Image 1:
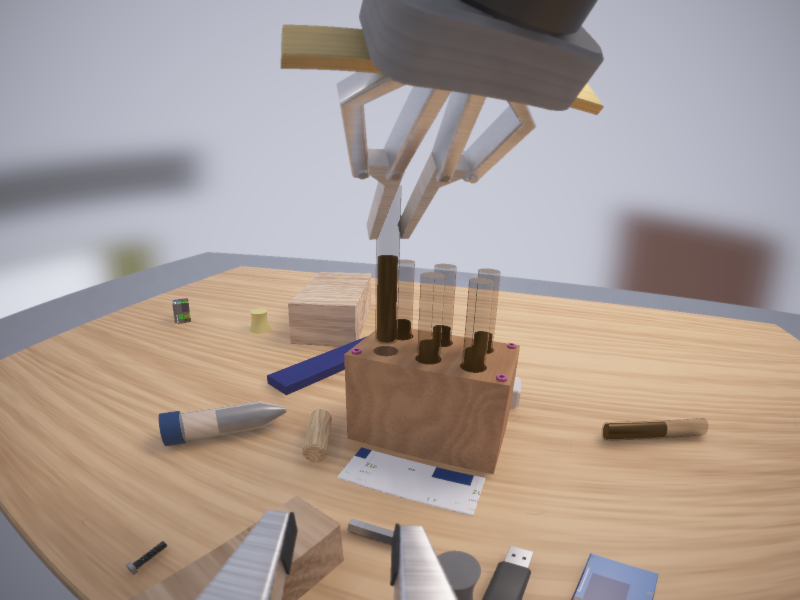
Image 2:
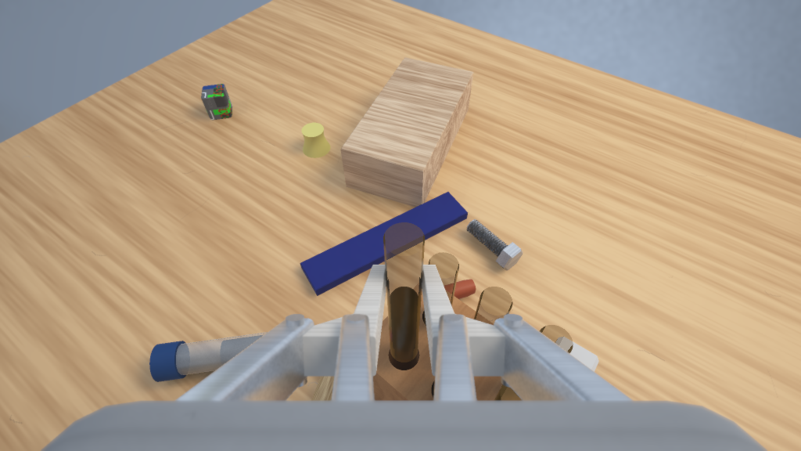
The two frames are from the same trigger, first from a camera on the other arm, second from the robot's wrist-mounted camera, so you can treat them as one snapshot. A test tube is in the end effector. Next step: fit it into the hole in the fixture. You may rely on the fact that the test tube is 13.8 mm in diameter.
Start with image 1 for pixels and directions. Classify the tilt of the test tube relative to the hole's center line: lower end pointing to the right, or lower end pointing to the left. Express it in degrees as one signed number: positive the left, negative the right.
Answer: 0
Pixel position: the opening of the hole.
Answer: (385, 350)
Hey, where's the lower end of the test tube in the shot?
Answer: (386, 340)
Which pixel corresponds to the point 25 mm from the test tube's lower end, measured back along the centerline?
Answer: (386, 301)
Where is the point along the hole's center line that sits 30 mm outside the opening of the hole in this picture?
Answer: (386, 304)
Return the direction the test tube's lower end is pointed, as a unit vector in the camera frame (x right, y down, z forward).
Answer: [-0.03, 0.96, 0.29]
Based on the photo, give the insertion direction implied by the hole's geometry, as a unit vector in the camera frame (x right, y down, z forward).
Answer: [-0.03, 0.96, 0.29]
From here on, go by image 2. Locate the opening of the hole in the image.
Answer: (404, 354)
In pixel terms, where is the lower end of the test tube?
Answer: (404, 349)
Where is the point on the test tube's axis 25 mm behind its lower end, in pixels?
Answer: (404, 328)
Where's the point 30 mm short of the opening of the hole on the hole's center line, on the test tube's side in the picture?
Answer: (404, 329)
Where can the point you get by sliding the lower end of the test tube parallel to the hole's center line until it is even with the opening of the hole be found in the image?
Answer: (404, 355)
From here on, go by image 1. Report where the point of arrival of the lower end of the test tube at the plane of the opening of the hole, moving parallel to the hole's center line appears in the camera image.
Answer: (386, 350)
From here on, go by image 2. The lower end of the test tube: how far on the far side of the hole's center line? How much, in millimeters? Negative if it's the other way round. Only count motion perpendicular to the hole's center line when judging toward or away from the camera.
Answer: 0.0
